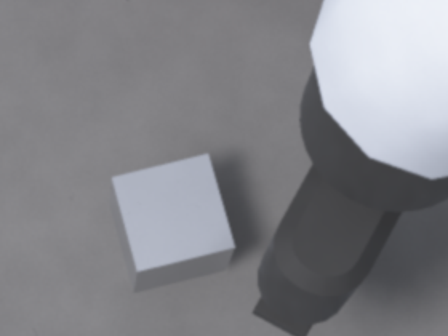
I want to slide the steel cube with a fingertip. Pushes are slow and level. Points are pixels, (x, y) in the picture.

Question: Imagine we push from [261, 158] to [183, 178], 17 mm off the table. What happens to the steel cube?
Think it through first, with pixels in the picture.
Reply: In the picture, it goes mostly left.
The center of mass is at [170, 225].
The push's line passes above the center of mass.
Pushing left, above the center of mass, turns it counterclockwise.
Answer: It slides, and turns counterclockwise by about 35° (seen from above).
